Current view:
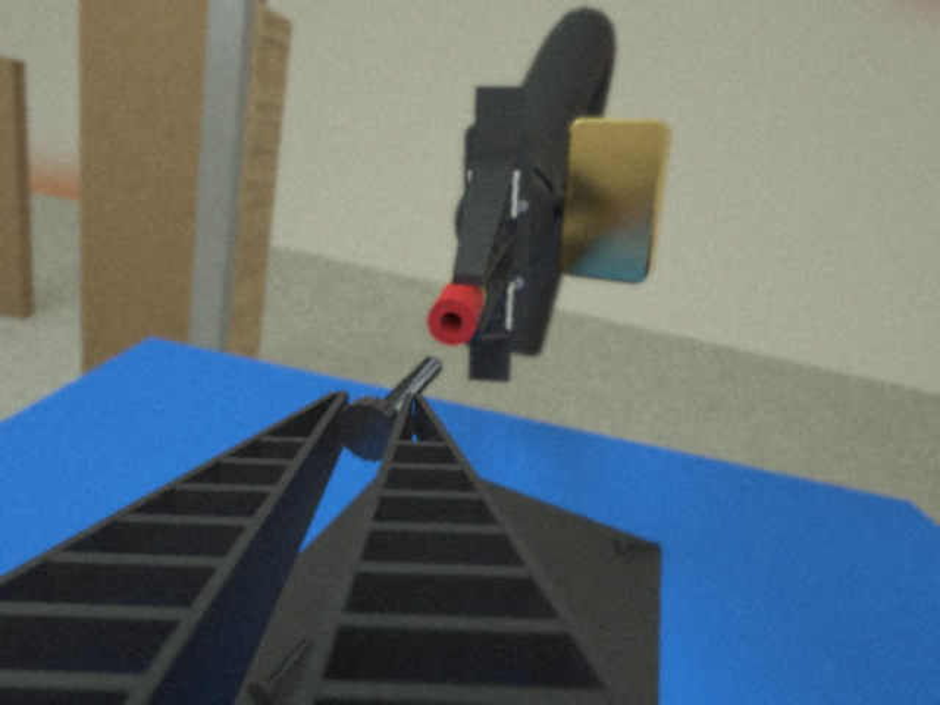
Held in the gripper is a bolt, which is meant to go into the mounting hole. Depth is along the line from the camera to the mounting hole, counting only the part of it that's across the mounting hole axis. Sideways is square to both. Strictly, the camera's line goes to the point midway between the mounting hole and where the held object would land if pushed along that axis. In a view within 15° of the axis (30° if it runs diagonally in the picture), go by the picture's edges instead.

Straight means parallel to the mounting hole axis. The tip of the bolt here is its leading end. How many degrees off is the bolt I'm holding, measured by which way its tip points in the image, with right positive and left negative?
9°
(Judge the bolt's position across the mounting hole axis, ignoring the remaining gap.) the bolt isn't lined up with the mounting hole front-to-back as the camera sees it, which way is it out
back, away from the camera
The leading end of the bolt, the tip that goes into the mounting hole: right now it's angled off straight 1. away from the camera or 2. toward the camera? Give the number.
2
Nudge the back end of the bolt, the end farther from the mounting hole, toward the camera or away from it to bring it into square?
Toward the camera
